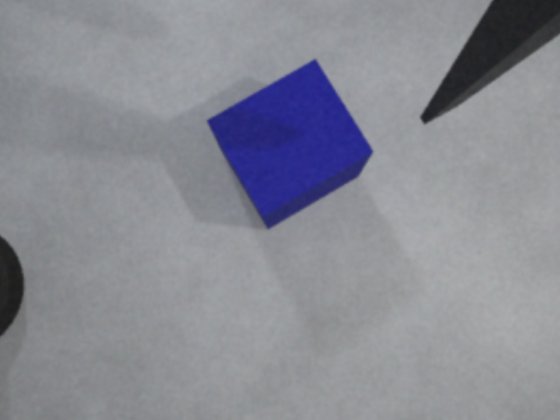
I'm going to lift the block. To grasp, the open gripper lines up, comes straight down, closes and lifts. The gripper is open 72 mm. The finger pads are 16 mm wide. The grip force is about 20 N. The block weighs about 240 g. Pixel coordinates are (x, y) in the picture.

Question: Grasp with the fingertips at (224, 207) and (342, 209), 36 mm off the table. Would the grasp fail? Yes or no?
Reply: Yes
